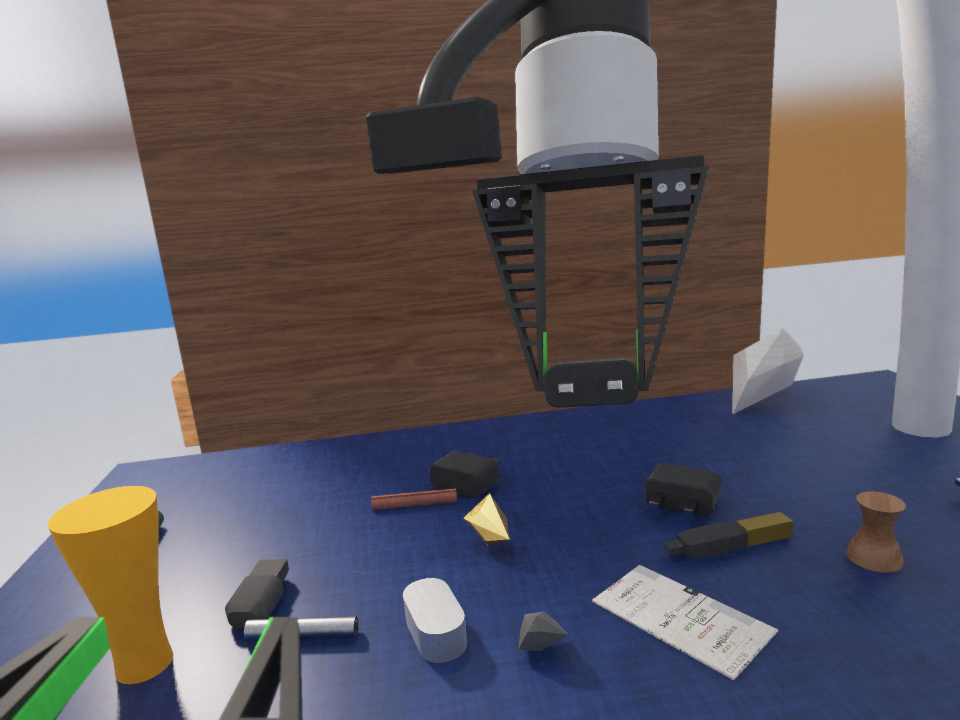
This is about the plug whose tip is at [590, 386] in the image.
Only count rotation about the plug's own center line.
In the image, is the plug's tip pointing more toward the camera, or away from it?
Toward
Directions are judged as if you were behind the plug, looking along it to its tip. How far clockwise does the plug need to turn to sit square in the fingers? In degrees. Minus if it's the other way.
-3
